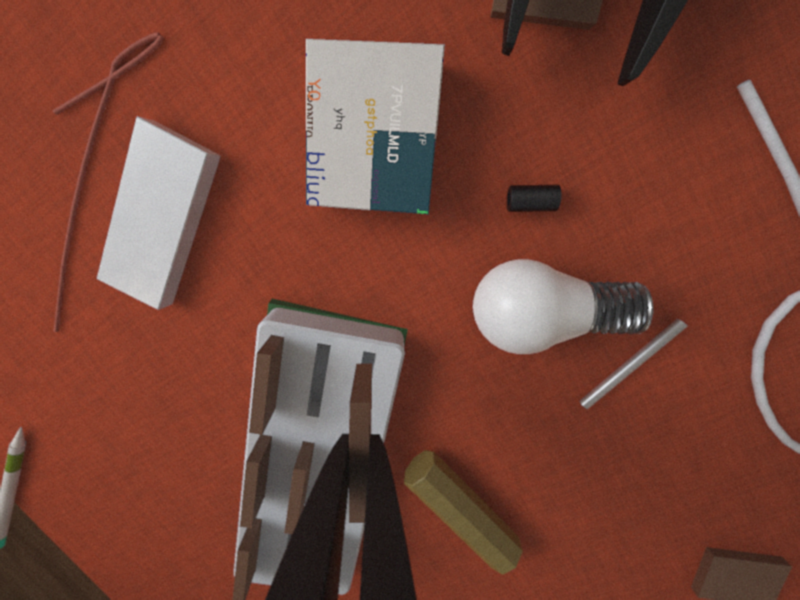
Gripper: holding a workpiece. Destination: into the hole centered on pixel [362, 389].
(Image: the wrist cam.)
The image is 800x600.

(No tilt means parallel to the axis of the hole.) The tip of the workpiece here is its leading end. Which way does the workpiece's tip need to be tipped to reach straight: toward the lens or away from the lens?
Toward the lens, by 7°.

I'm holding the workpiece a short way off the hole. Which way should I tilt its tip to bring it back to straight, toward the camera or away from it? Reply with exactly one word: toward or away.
toward

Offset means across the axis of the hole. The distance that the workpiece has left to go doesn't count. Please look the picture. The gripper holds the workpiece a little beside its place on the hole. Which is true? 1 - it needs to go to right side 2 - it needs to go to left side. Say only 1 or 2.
2

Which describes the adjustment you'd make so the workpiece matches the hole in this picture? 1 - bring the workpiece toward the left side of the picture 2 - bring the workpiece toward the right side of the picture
1

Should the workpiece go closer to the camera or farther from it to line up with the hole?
Farther

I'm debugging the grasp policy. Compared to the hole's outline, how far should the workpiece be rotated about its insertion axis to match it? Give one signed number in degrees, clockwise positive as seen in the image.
10°

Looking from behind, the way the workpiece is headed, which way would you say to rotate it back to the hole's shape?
Clockwise.
